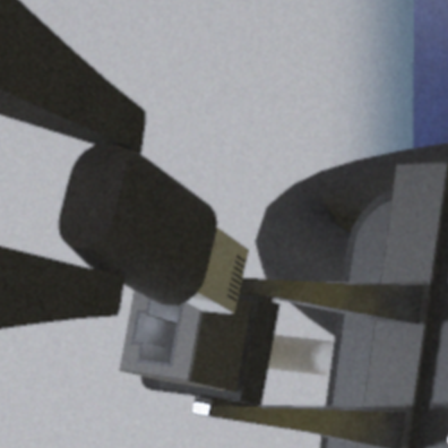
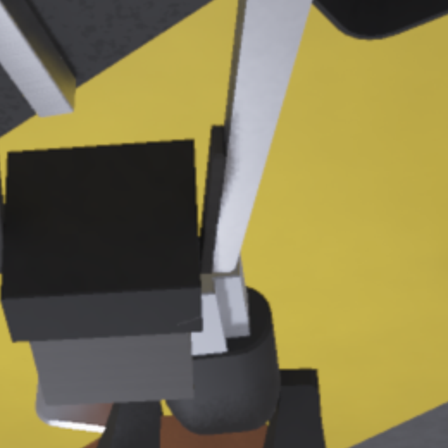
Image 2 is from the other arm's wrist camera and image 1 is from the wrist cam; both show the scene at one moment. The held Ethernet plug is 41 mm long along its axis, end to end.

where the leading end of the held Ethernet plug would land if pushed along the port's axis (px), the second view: (193, 245)
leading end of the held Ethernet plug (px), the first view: (226, 281)
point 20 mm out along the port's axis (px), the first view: (92, 309)
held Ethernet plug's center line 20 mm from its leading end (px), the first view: (166, 243)
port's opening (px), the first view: (160, 329)
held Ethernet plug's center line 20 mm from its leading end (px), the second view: (211, 338)
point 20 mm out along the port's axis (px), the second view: (131, 426)
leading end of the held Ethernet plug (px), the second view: (193, 259)
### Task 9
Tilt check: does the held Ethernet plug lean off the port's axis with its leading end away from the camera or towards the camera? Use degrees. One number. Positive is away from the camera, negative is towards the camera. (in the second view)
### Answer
-3
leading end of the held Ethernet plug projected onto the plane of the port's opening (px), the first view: (234, 284)
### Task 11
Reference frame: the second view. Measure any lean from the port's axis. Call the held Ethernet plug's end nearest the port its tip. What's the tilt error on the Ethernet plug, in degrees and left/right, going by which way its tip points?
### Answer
6° left
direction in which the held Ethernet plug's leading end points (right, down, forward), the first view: [0.60, 0.21, 0.77]
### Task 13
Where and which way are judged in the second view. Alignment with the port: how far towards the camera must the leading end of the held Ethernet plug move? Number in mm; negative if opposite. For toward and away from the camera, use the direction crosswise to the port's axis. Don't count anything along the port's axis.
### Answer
14.0
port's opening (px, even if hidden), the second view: (119, 344)
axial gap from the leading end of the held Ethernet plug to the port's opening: 2.9 mm
